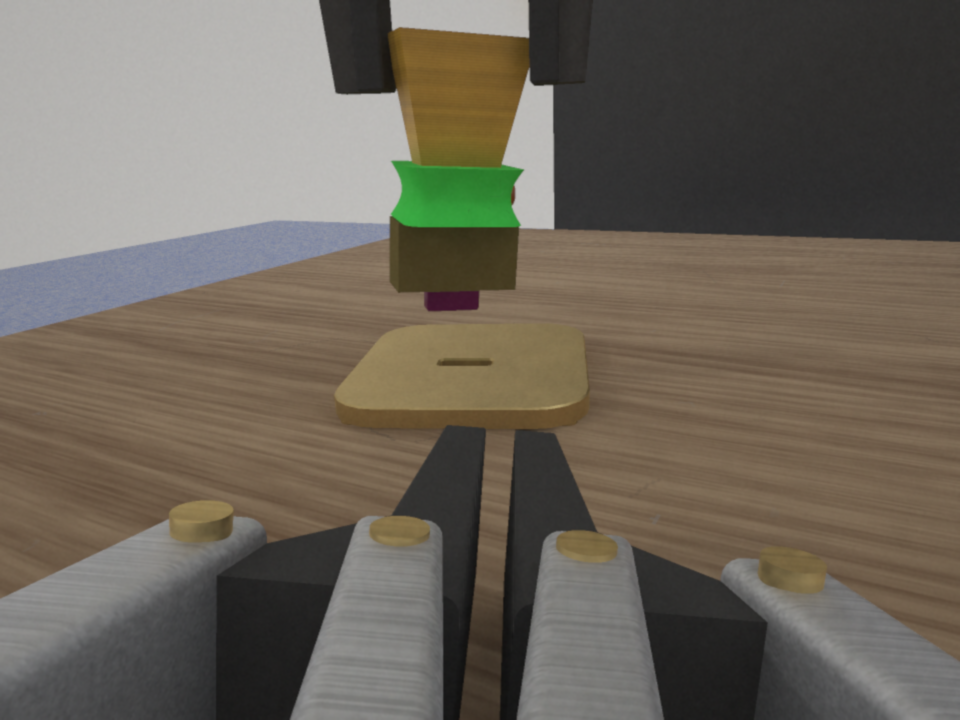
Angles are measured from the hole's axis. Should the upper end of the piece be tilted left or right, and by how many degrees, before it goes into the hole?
Left, 4.8 degrees
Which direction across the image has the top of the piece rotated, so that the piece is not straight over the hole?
Right
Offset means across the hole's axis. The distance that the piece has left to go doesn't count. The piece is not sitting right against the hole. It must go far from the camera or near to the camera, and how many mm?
Far from the camera, by 19.0 mm.
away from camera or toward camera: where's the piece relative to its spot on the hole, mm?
toward camera, 19.0 mm
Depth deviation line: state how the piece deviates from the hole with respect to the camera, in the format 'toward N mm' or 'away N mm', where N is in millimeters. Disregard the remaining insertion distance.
toward 19.0 mm
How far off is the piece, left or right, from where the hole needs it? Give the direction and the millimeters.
2.9 mm left
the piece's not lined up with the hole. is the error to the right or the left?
to the left
